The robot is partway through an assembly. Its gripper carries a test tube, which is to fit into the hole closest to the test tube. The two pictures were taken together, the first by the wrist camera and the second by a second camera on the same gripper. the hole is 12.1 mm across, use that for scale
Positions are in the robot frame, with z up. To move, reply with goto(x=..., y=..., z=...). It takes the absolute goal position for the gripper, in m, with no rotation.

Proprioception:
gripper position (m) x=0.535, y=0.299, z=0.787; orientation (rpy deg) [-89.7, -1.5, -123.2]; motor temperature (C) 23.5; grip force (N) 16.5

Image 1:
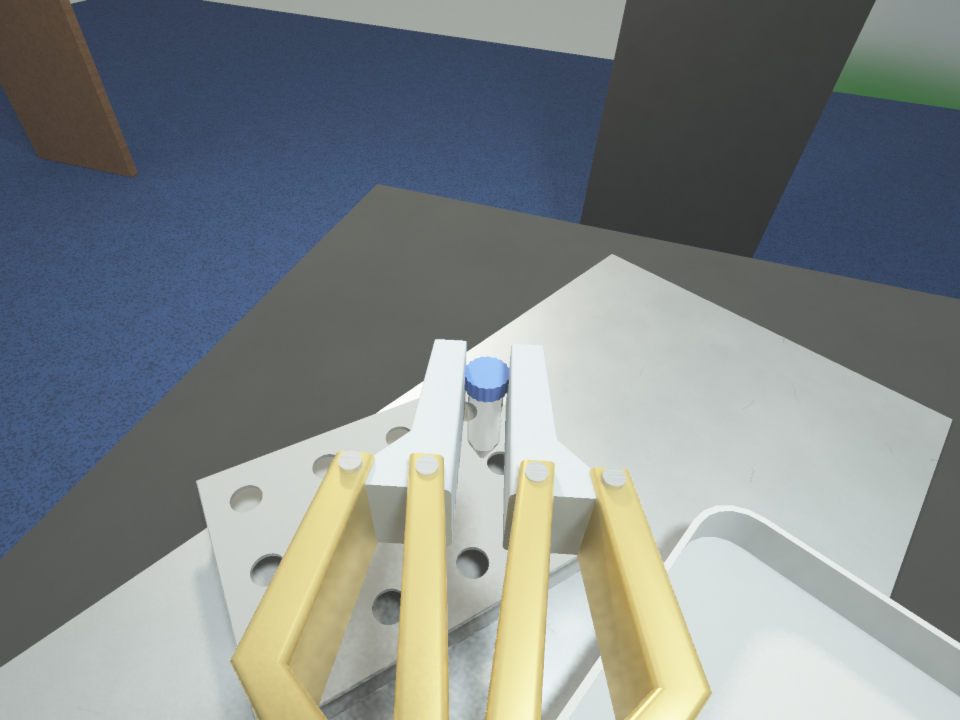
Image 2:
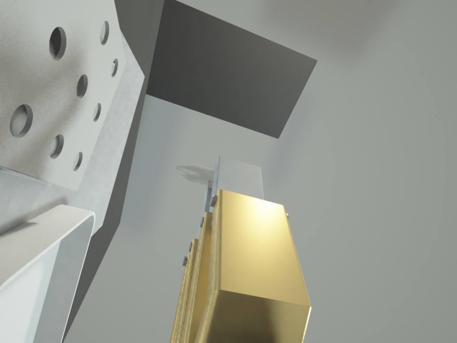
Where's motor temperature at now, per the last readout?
23.5 C
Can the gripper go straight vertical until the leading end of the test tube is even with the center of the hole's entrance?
goto(x=0.535, y=0.299, z=0.732)
